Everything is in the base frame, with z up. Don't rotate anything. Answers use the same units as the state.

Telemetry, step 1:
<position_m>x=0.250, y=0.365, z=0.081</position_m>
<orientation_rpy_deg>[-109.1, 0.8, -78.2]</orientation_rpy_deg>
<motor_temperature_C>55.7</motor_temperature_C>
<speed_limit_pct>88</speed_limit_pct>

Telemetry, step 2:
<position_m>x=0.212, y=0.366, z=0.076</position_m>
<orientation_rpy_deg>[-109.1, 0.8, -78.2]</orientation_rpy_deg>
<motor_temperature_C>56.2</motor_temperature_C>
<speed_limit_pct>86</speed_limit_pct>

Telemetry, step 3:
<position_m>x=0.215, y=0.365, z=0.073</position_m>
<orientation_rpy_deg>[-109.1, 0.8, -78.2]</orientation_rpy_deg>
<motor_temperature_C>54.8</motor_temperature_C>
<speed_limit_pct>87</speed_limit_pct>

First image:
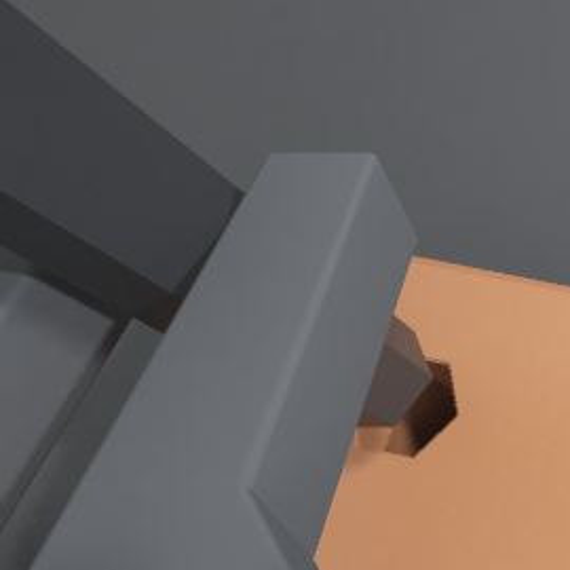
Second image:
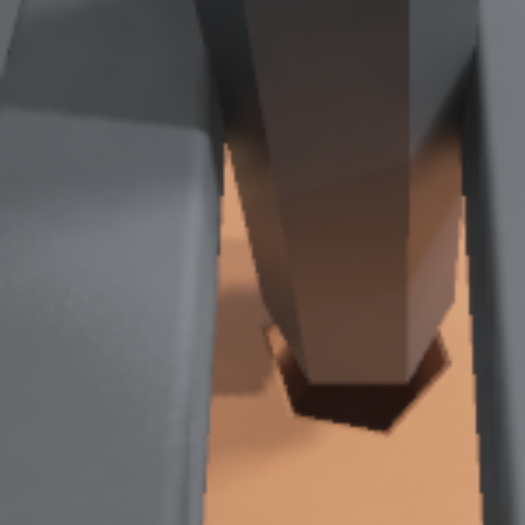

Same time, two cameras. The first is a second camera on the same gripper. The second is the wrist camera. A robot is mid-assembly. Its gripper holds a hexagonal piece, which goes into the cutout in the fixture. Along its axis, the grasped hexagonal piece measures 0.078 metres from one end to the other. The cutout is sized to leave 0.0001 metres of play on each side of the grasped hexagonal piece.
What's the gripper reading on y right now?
0.365 m

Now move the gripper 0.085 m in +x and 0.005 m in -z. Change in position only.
x=0.085, y=0.000, z=-0.005

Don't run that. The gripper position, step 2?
x=0.212, y=0.366, z=0.076
